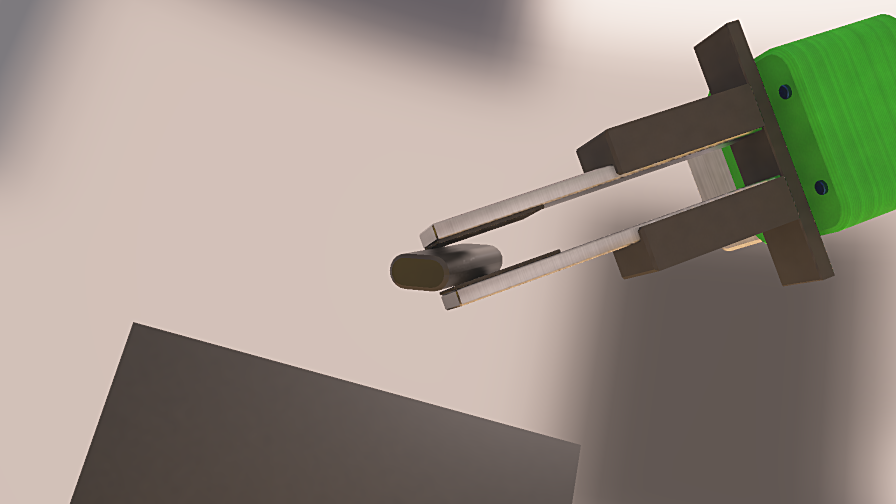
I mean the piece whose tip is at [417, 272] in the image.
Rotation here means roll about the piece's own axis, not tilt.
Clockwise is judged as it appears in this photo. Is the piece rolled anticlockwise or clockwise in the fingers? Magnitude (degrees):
Clockwise, 23.2°
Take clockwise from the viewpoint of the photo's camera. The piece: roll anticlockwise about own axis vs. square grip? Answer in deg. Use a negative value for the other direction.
-23.2
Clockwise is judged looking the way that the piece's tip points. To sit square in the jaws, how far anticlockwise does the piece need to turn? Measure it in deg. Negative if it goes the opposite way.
-23.2
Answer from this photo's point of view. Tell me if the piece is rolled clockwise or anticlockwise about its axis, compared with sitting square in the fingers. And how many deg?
Clockwise, 23.2°
